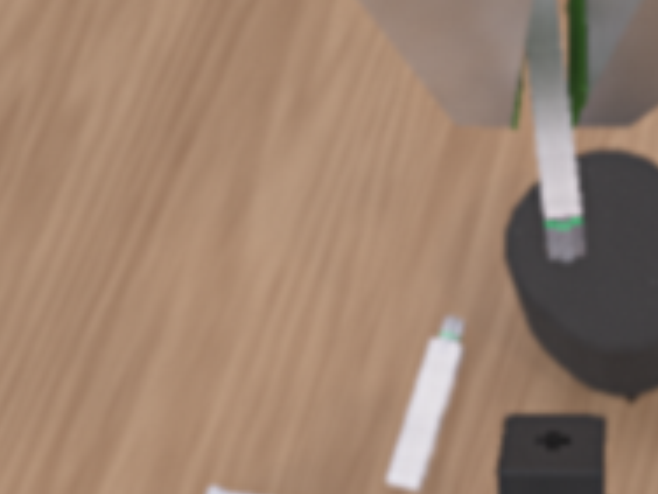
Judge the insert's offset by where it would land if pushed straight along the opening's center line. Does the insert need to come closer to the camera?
Yes.
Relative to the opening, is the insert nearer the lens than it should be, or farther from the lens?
Farther
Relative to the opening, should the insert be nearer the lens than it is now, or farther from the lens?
Nearer
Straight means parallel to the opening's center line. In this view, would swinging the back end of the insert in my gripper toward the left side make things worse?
Yes
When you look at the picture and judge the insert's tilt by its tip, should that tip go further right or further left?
The tip should go further left.
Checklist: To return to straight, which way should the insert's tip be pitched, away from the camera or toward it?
The tip should be pitched 4° away from the camera.
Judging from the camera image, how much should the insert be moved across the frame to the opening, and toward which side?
2 mm toward the left
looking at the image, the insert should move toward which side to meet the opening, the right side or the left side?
the left side
